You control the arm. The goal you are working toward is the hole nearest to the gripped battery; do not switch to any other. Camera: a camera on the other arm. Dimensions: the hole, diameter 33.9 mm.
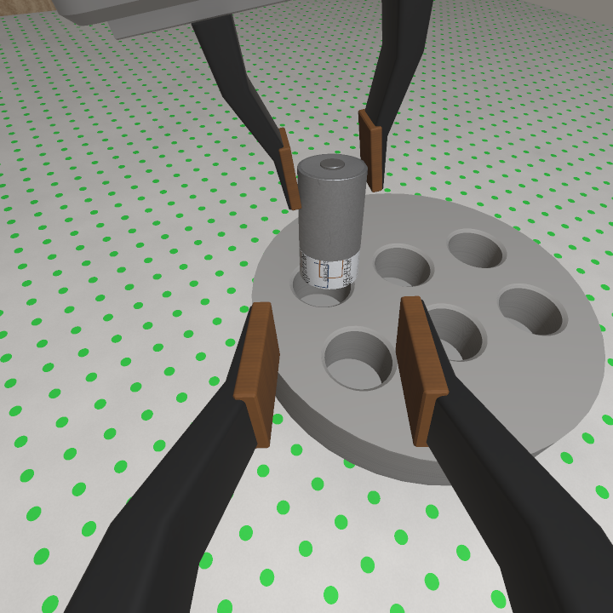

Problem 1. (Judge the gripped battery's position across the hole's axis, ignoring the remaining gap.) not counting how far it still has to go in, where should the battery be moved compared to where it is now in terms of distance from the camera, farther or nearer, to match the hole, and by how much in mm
nearer, 2.6 mm
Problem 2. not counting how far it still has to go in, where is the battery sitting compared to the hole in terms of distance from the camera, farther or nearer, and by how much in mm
farther, 2.6 mm
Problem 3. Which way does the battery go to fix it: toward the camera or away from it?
Toward the camera, 2.6 mm.
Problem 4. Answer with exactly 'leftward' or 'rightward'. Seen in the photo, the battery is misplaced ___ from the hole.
rightward
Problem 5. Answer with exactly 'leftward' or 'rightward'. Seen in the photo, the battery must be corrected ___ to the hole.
leftward
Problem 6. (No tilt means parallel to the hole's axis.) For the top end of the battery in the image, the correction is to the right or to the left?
right
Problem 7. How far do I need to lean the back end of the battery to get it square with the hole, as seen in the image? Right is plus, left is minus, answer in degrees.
4°
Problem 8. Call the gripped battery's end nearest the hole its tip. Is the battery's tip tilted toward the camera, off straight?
Yes.
